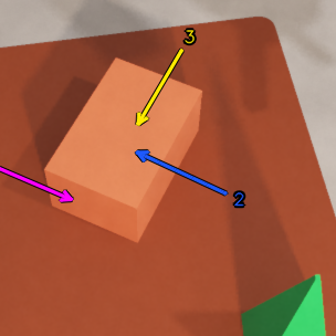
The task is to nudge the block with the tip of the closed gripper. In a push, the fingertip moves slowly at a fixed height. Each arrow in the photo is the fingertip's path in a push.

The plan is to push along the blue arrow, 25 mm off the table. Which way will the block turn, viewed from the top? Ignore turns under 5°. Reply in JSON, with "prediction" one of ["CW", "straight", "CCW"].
{"prediction": "straight"}
